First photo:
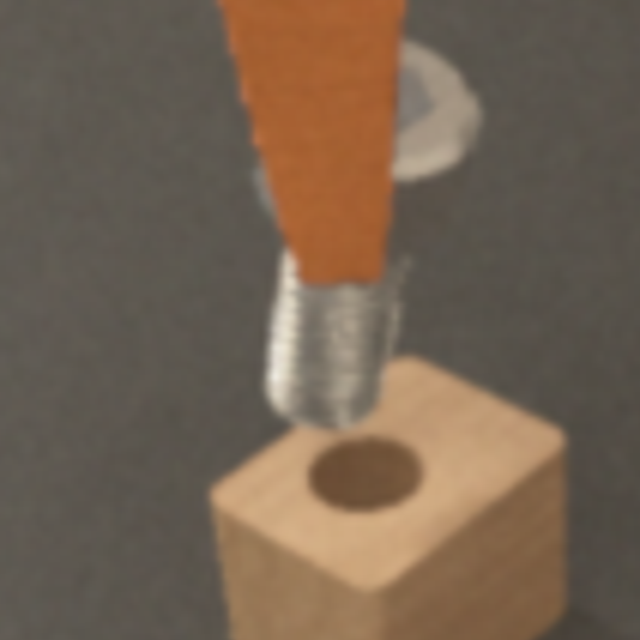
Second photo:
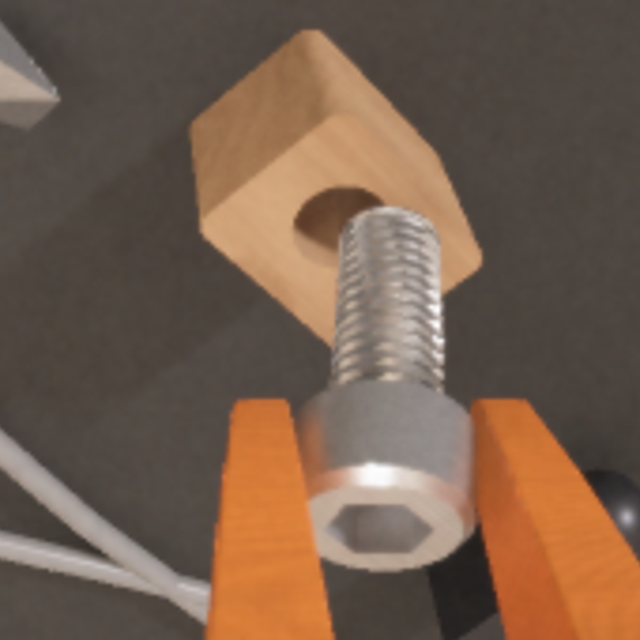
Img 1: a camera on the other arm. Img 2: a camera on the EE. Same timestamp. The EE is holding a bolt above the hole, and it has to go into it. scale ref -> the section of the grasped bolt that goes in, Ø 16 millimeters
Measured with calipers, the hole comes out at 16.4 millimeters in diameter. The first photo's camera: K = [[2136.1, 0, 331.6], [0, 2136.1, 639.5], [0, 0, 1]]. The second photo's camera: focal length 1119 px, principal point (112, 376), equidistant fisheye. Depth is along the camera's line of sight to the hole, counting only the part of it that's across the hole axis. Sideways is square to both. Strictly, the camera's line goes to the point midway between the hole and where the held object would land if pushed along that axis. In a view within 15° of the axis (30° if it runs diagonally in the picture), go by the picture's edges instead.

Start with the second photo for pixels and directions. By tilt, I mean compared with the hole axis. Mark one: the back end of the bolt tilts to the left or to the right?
left
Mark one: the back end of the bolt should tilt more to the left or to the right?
right
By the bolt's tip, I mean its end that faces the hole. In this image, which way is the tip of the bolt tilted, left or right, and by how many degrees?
Right, 14 degrees
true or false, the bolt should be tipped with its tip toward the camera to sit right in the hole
false
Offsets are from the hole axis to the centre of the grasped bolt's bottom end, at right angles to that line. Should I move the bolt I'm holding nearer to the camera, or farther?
I should move it farther.
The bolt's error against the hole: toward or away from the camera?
Toward
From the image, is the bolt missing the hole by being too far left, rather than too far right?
No
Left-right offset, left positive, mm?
-6.8 mm
